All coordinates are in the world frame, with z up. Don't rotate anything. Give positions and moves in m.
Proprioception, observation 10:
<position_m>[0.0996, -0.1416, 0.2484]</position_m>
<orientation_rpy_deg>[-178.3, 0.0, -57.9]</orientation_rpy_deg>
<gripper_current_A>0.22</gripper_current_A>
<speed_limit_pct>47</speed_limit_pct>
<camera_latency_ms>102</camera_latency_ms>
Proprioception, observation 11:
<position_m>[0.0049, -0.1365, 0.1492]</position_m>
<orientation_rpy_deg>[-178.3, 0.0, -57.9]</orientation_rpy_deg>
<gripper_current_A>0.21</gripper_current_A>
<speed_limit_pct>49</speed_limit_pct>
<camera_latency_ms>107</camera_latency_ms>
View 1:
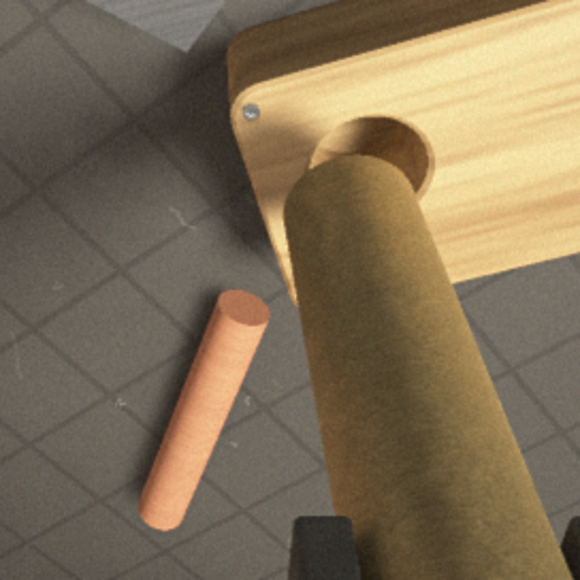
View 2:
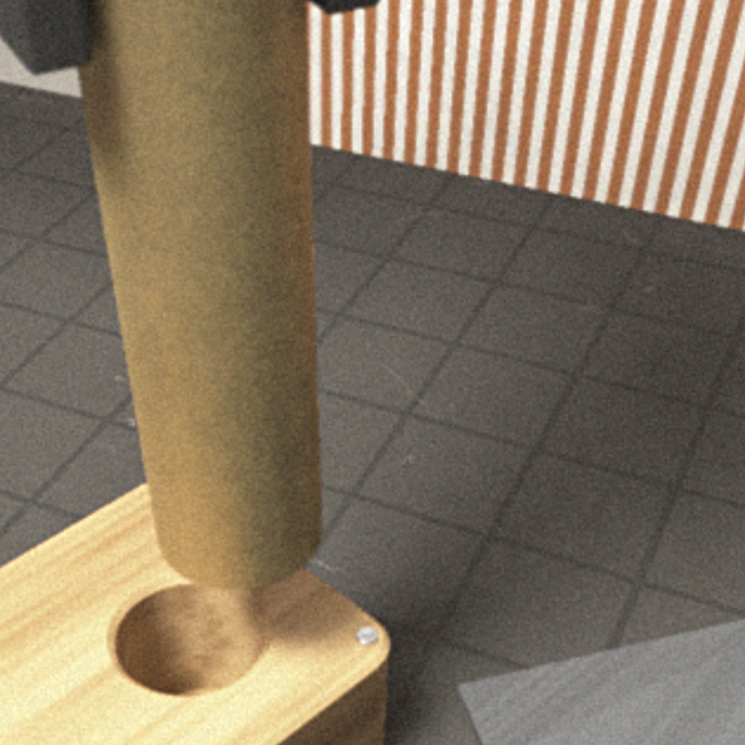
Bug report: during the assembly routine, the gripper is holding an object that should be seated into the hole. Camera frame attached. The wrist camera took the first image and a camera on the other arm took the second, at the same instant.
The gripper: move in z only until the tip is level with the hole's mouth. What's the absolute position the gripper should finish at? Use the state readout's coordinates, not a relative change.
[0.0049, -0.1365, 0.1215]
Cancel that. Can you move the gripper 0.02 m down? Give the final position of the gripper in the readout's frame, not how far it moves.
[0.0049, -0.1365, 0.1292]
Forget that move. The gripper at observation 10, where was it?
[0.0996, -0.1416, 0.2484]
